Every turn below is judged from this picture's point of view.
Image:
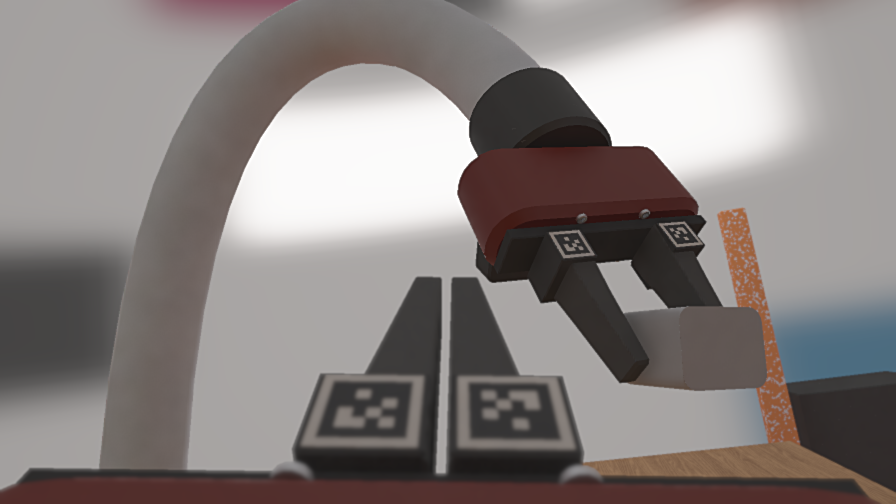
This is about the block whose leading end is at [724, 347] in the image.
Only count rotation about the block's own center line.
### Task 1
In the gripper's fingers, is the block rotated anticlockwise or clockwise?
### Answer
Clockwise
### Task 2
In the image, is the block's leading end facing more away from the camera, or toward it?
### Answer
Toward
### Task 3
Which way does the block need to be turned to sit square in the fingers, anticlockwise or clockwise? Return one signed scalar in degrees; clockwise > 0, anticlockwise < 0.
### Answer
-7.1
